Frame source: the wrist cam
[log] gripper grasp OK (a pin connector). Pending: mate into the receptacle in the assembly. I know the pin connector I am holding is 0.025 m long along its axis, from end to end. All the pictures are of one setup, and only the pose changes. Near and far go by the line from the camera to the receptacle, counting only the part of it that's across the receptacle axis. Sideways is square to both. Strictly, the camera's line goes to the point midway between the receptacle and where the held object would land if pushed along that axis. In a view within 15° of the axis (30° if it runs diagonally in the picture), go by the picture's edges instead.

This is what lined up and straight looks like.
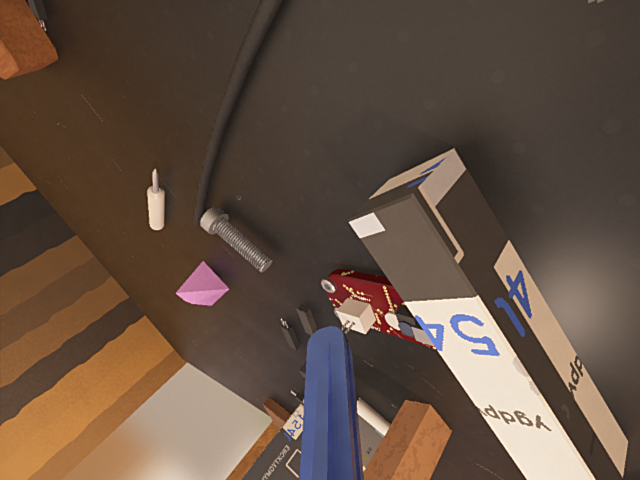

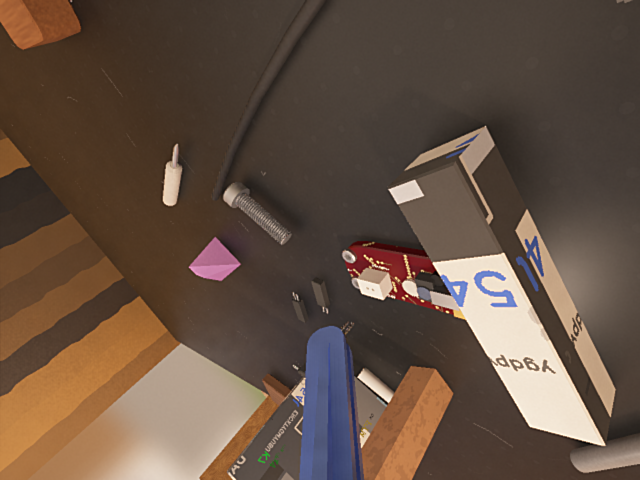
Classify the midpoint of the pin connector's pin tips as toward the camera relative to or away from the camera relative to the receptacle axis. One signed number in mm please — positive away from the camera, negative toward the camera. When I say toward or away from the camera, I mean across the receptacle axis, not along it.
-1.7
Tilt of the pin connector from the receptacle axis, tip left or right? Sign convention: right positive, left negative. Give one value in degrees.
0
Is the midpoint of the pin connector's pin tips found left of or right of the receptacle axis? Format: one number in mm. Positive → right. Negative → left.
2.1
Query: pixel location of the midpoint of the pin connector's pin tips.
[350, 322]
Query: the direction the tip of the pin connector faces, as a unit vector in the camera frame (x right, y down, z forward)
[0.61, -0.57, 0.55]

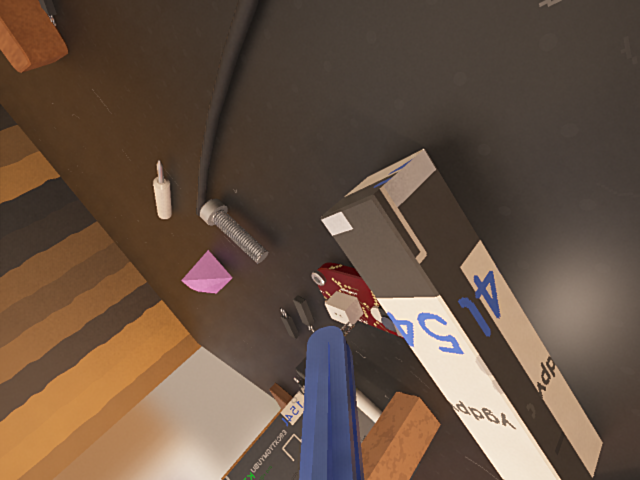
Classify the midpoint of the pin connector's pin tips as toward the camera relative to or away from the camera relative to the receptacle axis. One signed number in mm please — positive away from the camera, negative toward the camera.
-3.3
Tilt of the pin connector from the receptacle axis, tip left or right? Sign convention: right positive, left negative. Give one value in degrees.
2
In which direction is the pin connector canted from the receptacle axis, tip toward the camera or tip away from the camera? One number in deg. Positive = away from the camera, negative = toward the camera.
-3
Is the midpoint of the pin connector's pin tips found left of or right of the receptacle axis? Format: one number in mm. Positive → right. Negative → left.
5.7
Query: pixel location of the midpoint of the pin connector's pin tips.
[351, 323]
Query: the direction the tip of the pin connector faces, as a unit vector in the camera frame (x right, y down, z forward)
[0.69, -0.58, 0.44]

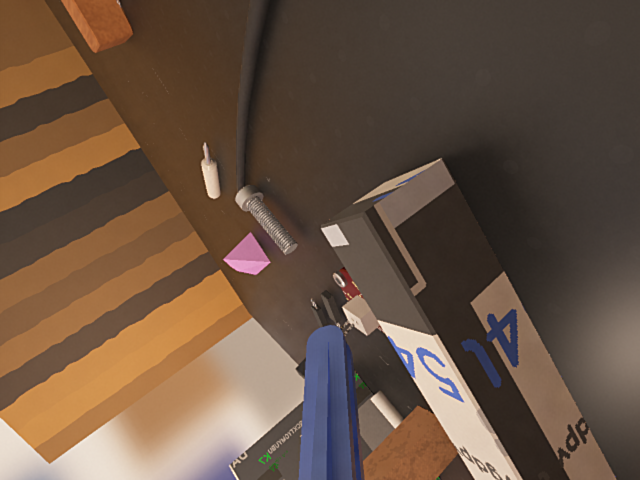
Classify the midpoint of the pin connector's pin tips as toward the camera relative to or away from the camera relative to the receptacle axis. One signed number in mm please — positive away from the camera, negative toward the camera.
3.4
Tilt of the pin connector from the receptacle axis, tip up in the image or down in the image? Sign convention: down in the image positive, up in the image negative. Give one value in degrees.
-8
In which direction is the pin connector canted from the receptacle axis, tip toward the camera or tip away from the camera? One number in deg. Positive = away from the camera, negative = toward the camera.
4
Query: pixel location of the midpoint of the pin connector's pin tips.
[351, 322]
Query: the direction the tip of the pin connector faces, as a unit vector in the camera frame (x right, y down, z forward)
[0.68, -0.60, 0.42]

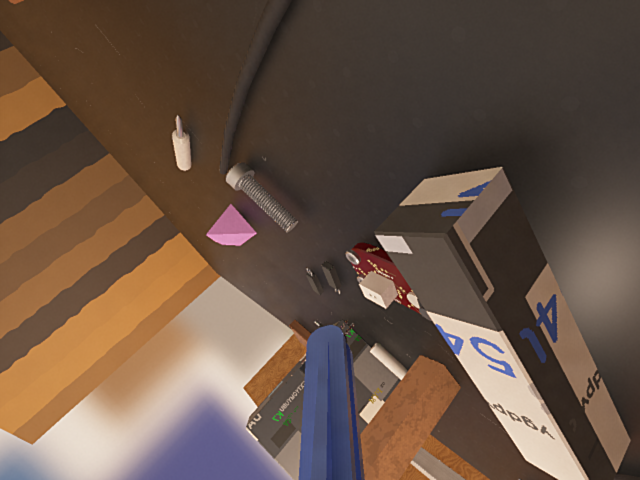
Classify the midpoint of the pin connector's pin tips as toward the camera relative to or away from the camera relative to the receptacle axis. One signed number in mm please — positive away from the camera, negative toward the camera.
1.9
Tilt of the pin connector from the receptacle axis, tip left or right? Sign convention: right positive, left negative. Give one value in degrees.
-2
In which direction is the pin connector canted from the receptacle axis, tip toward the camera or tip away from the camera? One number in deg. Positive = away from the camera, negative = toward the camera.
13
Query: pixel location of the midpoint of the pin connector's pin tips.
[350, 322]
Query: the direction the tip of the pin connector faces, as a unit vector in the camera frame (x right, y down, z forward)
[0.61, -0.57, 0.54]
